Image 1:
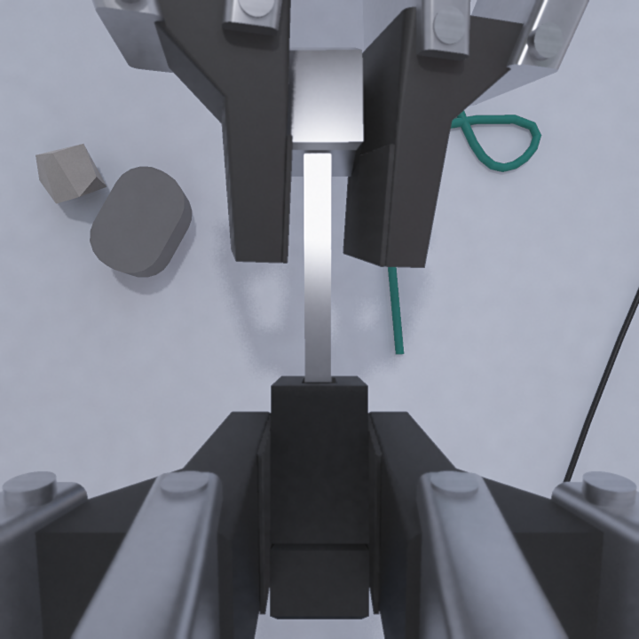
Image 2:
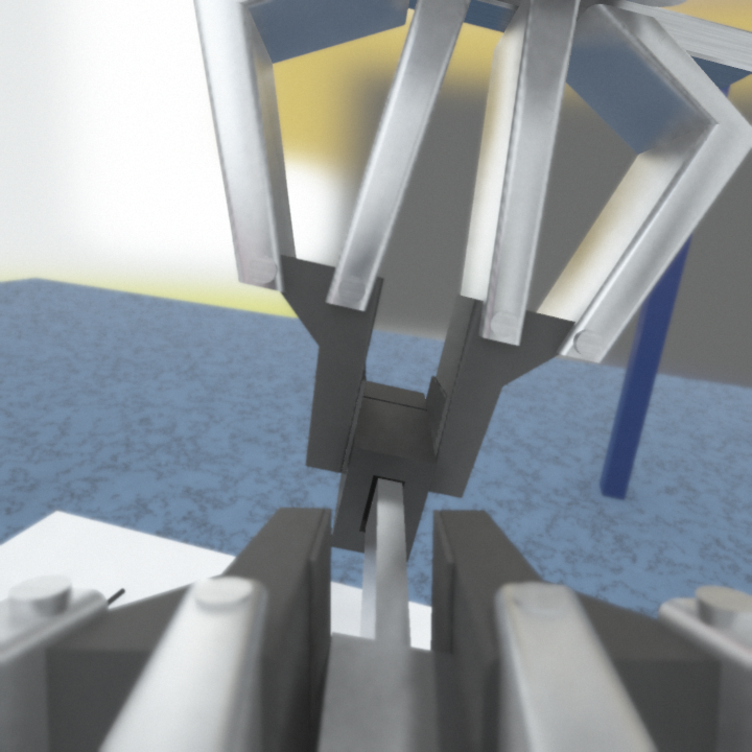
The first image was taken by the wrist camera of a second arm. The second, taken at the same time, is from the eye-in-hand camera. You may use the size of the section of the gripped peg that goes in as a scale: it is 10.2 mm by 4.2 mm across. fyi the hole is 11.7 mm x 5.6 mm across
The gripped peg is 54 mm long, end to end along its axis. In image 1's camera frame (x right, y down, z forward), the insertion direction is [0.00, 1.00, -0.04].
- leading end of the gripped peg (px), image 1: (318, 379)
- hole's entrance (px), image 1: (319, 380)
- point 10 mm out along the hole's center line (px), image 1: (319, 321)
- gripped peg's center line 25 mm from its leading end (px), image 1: (317, 232)
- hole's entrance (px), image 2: (381, 506)
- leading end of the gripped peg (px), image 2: (383, 505)
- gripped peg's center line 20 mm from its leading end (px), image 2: (383, 583)
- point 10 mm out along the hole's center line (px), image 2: (381, 541)
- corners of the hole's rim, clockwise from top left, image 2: (373, 475), (405, 481), (389, 537), (359, 531)
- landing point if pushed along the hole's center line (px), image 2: (383, 505)
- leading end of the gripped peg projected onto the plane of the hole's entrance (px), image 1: (318, 380)
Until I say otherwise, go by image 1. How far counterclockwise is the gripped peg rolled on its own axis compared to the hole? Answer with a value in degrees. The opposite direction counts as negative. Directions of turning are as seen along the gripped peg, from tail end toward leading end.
0
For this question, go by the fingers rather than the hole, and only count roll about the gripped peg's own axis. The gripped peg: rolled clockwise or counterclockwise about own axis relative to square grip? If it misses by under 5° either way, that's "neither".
clockwise
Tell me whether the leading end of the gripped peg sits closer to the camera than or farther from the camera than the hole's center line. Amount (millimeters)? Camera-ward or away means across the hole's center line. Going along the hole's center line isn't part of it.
0.4 mm closer
